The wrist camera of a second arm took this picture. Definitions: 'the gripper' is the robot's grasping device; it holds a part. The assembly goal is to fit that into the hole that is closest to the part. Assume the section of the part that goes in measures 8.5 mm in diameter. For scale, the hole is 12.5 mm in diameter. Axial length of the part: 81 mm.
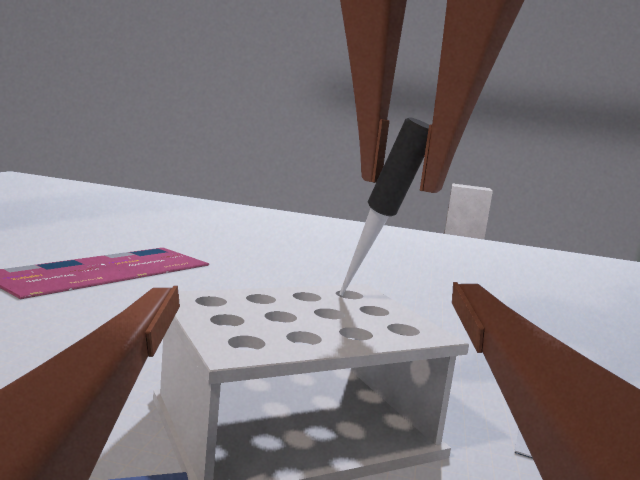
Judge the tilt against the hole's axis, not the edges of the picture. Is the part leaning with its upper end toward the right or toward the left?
Its upper end is leaning toward the right.
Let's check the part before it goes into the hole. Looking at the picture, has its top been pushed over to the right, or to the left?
Right
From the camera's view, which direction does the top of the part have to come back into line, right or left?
Left
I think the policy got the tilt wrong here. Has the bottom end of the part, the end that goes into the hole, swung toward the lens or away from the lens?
away
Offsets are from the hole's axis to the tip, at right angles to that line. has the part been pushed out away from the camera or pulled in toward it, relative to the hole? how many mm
pulled in toward the camera, 5 mm
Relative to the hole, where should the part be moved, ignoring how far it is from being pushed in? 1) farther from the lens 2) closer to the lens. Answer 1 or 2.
1
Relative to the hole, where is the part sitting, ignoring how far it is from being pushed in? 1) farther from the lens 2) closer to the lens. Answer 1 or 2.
2
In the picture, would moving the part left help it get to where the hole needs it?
No
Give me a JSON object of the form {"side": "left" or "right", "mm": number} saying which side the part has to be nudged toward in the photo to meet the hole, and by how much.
{"side": "right", "mm": 4}
